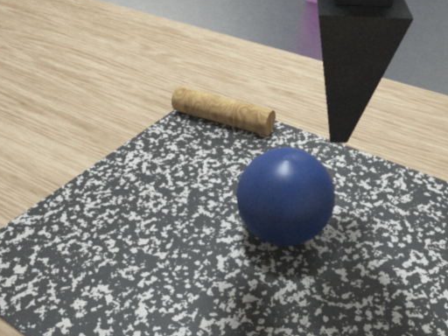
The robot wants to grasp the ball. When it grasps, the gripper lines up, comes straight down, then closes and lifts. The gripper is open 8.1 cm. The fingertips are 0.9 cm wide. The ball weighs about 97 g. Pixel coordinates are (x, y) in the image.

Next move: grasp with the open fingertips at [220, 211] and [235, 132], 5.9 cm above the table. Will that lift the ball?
No.
